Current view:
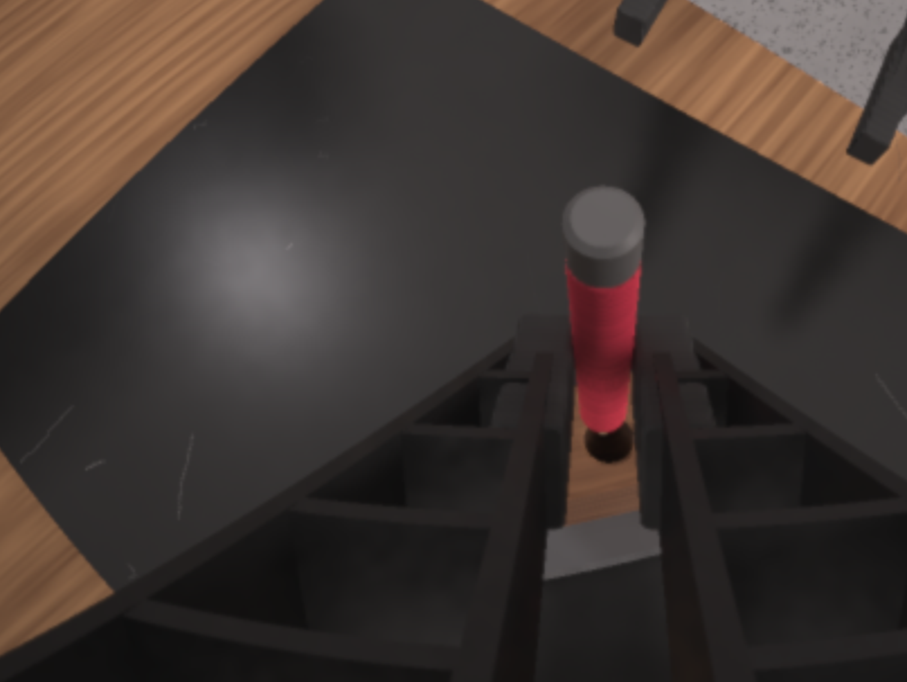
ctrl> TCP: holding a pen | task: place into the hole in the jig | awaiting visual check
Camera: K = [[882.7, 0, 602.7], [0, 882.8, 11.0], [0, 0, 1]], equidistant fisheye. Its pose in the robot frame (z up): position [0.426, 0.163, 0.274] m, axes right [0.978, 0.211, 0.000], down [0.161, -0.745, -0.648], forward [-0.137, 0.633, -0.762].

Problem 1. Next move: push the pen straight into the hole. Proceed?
Not yet. Move the pen 1.3 mm to the right. Then push it straight in.
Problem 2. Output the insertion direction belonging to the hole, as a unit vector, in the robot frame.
[0.00, 0.00, -1.00]
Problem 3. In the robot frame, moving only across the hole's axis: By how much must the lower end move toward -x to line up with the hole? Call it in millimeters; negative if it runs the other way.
-1.3
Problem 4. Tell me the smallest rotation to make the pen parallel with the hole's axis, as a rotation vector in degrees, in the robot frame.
[0, 0, 0]
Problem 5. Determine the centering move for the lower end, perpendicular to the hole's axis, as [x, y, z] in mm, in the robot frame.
[1.3, 0.4, 0.0]
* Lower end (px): [603, 433]
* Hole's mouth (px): [609, 438]
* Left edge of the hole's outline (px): [583, 438]
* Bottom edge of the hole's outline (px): [609, 462]
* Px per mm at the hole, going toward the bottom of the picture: 4.2
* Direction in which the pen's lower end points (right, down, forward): [0.00, 0.65, 0.76]
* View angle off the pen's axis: 13°
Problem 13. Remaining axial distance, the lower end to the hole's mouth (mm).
Hard to tell from nearly end-on: about 0 to 18 mm. A look from the side would help.
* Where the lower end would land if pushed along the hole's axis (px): [603, 439]
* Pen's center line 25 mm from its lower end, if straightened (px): [603, 404]
